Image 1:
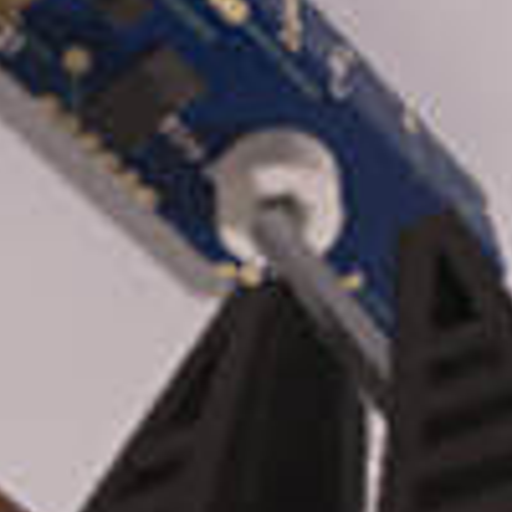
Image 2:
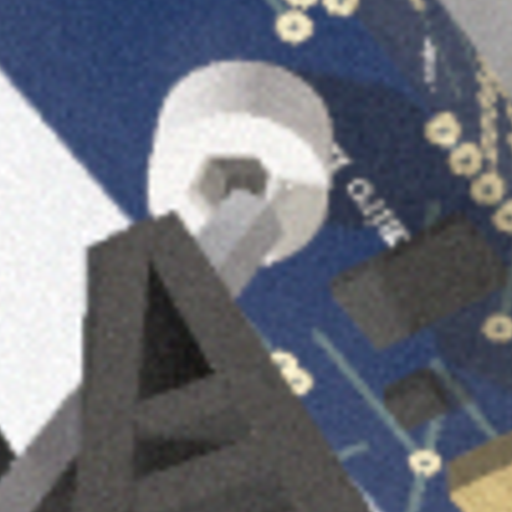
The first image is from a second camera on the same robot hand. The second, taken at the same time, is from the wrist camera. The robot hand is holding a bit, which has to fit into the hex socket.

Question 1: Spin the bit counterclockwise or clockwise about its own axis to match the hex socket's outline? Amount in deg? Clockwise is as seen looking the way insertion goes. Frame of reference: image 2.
counterclockwise, 12 deg
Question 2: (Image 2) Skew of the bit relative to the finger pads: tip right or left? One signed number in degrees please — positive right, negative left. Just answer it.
+25
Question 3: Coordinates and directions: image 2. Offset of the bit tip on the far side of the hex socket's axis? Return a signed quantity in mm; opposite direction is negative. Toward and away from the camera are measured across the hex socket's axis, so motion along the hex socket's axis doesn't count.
+0.3
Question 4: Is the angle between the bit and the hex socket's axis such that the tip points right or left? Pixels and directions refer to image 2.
right
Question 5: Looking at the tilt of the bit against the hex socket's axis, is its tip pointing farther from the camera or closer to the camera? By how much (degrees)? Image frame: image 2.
closer, 4 deg
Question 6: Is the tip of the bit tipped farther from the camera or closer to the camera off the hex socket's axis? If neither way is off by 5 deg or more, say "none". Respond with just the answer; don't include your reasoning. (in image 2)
none
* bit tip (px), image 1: [268, 228]
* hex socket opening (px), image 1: [279, 218]
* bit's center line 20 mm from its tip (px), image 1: [361, 349]
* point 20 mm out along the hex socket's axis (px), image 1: [286, 357]
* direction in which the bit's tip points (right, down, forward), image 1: [-0.45, -0.43, 0.79]
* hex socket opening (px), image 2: [237, 192]
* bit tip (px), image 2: [251, 218]
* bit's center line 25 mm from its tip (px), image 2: [52, 476]
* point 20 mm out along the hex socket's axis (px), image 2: [208, 401]
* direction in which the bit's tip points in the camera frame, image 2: [0.44, -0.49, 0.75]
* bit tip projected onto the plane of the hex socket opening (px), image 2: [254, 198]
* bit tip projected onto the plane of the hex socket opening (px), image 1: [267, 215]
